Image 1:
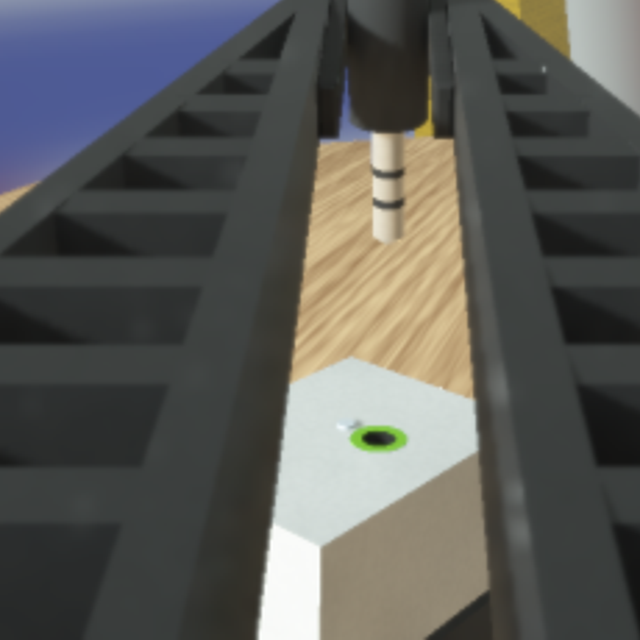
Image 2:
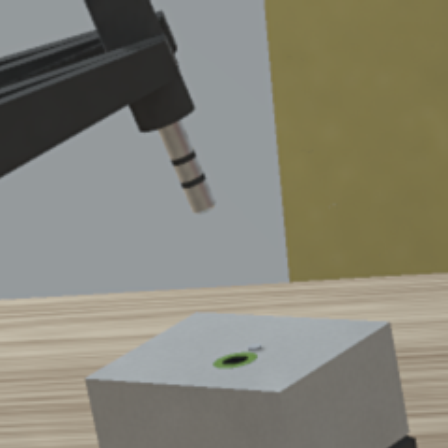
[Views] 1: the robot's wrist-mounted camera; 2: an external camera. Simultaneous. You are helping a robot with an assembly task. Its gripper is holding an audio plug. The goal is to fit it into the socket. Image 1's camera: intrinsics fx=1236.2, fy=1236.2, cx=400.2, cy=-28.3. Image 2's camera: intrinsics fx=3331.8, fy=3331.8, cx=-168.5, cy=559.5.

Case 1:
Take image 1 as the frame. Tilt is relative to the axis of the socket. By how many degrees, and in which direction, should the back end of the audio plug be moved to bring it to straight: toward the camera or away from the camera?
12°, away from the camera
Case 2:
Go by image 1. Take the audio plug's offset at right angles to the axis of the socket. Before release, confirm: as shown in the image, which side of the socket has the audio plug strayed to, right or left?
Right
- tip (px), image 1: [388, 237]
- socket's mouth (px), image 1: [378, 438]
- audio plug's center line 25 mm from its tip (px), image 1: [388, 17]
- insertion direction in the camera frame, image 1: [-0.02, 1.00, 0.09]
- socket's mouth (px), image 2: [235, 360]
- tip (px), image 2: [205, 210]
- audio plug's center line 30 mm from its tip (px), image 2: [122, 13]
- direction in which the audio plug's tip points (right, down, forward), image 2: [0.41, 0.86, 0.29]
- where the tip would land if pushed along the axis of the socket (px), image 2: [235, 362]
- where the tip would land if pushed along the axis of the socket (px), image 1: [385, 439]
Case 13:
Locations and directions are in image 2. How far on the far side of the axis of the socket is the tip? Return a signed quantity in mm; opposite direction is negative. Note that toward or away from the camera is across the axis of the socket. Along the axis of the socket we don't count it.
-0.7
